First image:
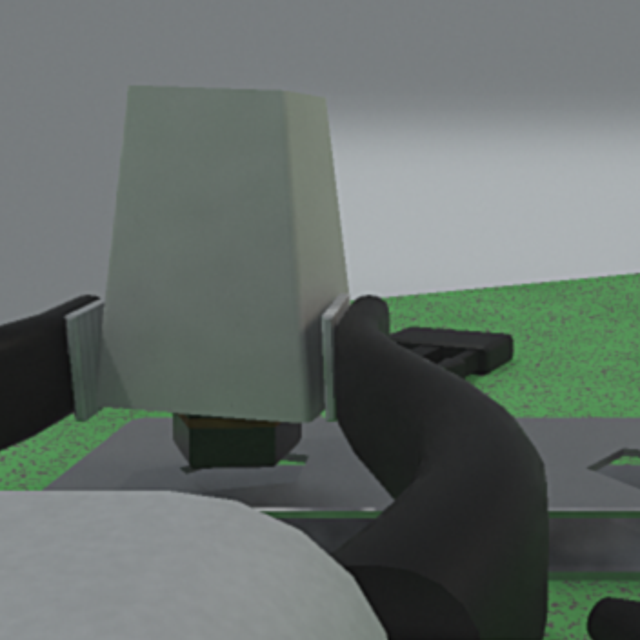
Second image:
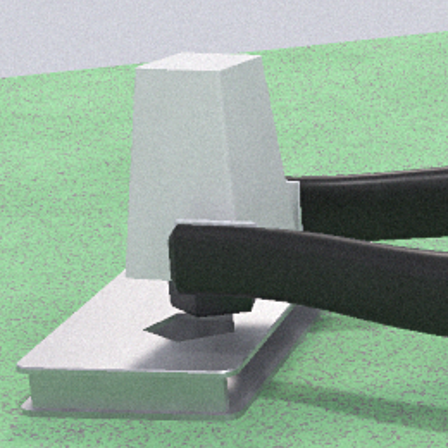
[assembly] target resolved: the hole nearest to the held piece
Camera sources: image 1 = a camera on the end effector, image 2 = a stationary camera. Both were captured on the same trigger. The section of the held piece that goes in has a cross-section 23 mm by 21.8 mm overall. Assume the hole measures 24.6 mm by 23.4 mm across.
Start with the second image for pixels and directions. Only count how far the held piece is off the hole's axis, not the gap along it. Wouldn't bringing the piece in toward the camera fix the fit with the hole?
No

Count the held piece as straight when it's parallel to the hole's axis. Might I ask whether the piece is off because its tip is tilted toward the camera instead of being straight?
Yes

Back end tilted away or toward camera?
away

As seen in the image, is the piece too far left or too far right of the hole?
Too far right
